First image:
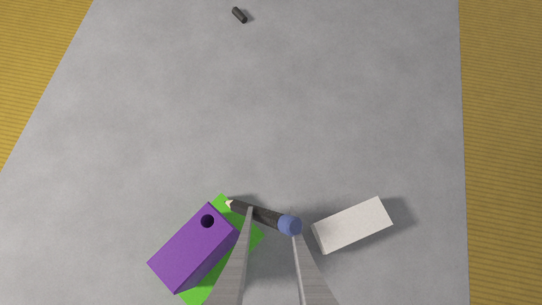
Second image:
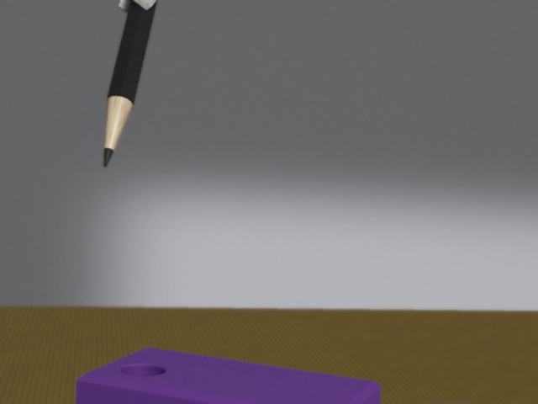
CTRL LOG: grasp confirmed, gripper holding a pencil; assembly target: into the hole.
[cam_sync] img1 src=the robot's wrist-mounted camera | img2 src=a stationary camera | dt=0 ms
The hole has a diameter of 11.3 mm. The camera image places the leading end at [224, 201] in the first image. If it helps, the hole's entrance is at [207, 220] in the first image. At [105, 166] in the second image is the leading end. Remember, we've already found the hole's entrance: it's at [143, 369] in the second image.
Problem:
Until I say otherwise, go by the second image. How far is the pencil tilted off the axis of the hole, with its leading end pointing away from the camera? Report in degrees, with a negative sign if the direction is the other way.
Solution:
-32.0
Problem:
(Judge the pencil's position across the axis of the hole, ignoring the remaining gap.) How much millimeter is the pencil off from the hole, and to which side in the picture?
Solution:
11.6 mm to the left
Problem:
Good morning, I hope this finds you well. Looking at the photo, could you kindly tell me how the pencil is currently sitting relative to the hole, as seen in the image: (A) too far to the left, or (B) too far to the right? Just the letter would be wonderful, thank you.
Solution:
A
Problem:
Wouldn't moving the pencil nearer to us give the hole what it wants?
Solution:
Yes
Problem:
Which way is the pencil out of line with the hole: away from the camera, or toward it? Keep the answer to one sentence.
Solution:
It is out of line away from the camera.
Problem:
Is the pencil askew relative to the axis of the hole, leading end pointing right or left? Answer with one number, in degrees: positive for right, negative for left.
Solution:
-9.5
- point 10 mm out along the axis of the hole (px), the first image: [205, 219]
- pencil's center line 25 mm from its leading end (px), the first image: [238, 206]
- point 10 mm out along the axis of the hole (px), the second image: [144, 331]
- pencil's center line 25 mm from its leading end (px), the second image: [123, 89]
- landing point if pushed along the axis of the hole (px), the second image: [99, 349]
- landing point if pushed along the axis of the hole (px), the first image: [233, 212]
